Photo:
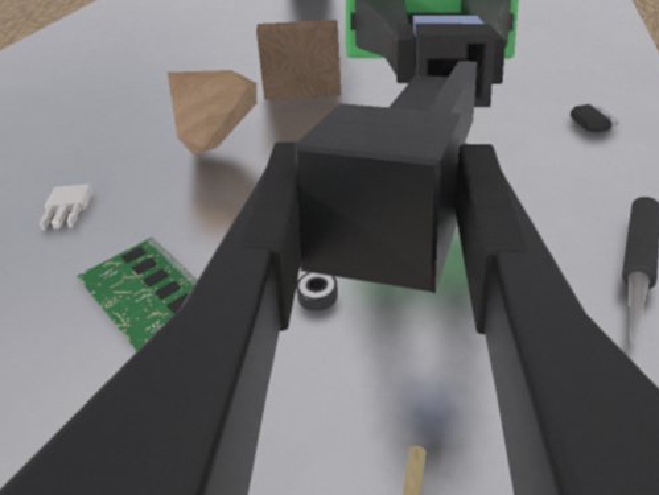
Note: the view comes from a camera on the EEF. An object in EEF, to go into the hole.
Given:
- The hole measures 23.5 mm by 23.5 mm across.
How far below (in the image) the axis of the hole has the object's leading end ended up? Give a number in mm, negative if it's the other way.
0.4
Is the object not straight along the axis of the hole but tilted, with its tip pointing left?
no
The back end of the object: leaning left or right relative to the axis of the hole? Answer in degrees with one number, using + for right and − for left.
-14.6
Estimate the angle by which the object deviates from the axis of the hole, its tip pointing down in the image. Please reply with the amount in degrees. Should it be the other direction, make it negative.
-0.7
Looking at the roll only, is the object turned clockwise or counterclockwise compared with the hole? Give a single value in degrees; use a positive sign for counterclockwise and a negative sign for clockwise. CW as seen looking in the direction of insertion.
0.0
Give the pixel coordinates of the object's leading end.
(444, 89)
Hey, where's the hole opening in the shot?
(455, 71)
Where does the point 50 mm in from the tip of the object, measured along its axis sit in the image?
(417, 134)
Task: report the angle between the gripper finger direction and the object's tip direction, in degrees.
16.4 deg
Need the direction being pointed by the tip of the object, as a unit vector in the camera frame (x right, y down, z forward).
[0.28, -0.31, 0.91]
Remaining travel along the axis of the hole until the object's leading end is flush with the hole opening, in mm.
26.5 mm
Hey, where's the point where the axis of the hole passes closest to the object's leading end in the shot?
(463, 88)
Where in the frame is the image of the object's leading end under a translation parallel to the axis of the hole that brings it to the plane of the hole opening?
(438, 72)
